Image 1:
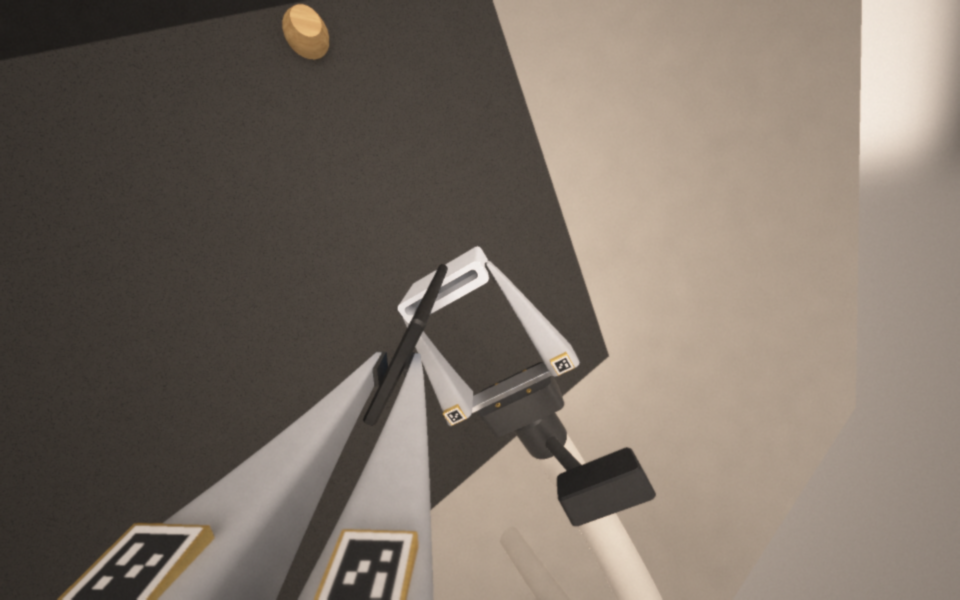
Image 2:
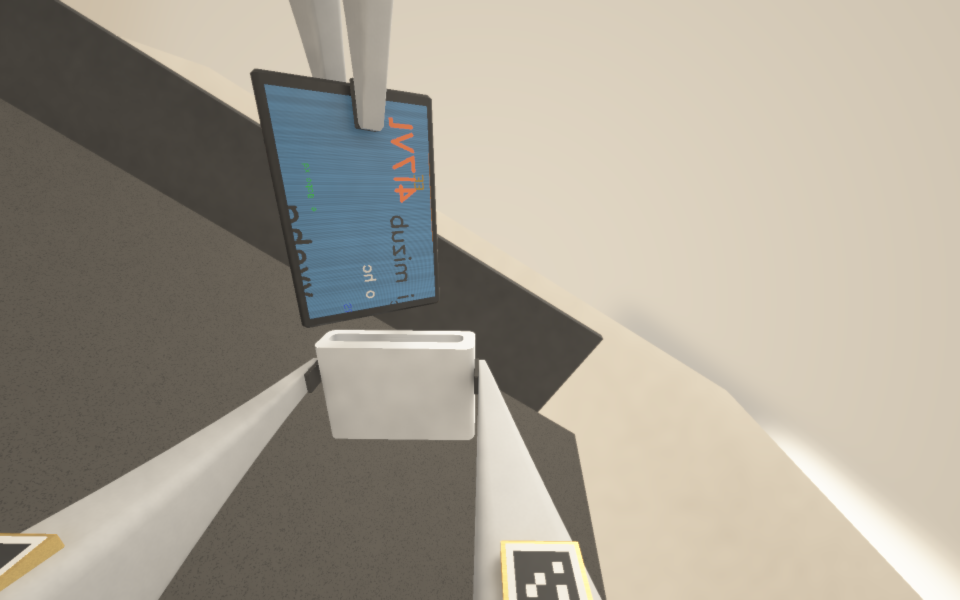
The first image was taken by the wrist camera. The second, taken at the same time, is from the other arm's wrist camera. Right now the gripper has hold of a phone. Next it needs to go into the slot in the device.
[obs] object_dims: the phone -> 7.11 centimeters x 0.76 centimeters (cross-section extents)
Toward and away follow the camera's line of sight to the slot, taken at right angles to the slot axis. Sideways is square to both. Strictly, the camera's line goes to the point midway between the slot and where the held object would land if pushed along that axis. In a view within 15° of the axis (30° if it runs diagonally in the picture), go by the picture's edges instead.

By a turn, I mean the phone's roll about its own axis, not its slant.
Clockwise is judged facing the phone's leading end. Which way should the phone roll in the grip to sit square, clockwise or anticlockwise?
clockwise

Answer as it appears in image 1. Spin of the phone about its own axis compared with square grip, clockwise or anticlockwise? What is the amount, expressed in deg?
26.2° clockwise
